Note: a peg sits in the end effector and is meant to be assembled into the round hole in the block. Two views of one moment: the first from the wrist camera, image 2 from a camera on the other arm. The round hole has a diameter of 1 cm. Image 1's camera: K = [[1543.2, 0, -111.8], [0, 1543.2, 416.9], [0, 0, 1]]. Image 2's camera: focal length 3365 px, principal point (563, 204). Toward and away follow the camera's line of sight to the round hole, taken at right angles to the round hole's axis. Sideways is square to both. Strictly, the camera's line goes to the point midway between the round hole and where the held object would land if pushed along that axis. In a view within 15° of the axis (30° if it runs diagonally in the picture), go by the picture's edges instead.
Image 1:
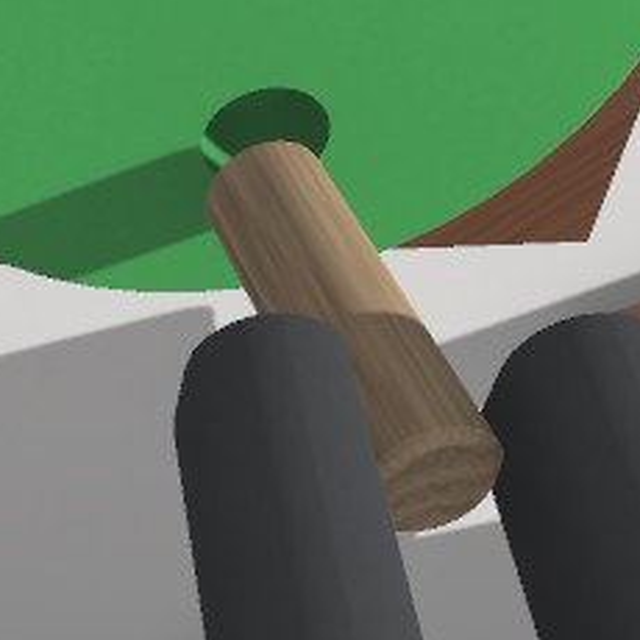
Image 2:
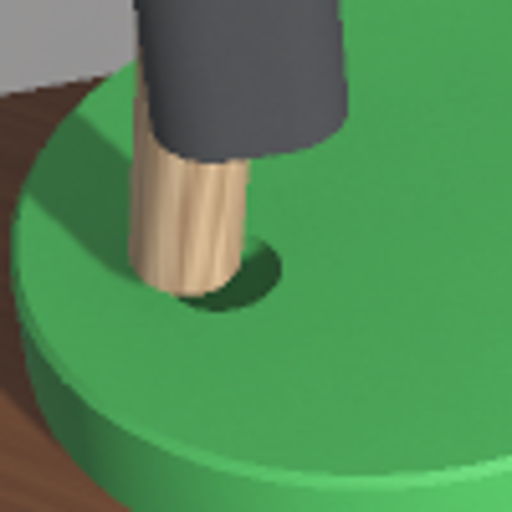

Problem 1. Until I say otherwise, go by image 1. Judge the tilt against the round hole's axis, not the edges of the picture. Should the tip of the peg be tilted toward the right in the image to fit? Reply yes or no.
yes
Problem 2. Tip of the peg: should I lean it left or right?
Right.
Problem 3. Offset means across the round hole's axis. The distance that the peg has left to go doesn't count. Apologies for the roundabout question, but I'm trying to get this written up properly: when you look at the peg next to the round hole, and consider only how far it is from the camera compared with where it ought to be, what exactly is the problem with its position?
It's too far from the camera
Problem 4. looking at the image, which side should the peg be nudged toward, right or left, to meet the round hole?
right
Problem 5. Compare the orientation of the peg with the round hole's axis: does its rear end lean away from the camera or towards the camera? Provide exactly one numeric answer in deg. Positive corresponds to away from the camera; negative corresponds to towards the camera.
-3
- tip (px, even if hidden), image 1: (260, 186)
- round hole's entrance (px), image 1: (265, 138)
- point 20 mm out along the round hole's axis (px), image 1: (310, 323)
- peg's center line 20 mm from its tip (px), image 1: (354, 349)
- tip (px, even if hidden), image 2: (185, 258)
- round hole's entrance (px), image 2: (223, 271)
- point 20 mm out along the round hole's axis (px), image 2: (201, 92)
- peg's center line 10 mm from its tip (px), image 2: (189, 181)
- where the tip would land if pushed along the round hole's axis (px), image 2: (187, 276)
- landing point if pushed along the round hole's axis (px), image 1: (256, 169)
